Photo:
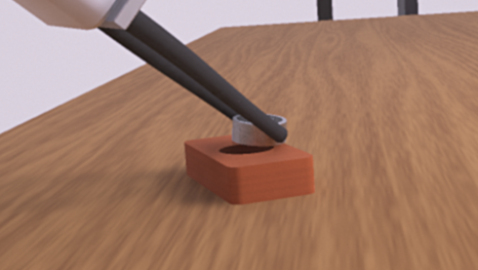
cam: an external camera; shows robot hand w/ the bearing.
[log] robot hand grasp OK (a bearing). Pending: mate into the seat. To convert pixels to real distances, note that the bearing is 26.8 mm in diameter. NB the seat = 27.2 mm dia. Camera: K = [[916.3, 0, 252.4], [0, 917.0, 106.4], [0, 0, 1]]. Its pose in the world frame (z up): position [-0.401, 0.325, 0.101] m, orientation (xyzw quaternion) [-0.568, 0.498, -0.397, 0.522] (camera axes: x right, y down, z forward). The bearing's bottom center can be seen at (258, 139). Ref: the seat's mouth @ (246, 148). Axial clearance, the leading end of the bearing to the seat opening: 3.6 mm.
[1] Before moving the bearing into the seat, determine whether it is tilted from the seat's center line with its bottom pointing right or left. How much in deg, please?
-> left, 6.0°
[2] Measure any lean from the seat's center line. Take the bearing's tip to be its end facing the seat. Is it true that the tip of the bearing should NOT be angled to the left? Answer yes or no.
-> yes
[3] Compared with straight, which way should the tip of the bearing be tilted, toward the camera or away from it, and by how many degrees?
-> Toward the camera, 2.8°
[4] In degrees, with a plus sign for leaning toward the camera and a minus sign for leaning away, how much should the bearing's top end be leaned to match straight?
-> -2.8°
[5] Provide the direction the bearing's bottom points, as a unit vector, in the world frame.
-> [0.03, 0.11, -0.99]
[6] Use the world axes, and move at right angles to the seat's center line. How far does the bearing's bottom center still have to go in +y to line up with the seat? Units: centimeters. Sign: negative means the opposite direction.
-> +0.57
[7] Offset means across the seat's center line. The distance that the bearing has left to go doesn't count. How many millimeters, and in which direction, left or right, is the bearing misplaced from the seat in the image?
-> 6.4 mm, right
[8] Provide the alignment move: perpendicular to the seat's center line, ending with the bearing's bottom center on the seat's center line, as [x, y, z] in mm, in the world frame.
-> [-3.7, 5.7, 0.0]
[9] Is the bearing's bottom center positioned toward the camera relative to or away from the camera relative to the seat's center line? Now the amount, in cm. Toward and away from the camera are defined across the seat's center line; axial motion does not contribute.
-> Hard to tell from this view: somewhere between 0.10 cm toward and 1.10 cm away. I'd look again from closer, or from another side.
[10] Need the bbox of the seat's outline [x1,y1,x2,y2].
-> [219, 143, 274, 154]
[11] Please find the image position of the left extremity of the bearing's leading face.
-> (231, 138)
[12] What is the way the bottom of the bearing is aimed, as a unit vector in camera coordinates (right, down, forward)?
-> [-0.04, 0.98, 0.19]
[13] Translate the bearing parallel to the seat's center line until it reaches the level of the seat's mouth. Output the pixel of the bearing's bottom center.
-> (259, 146)
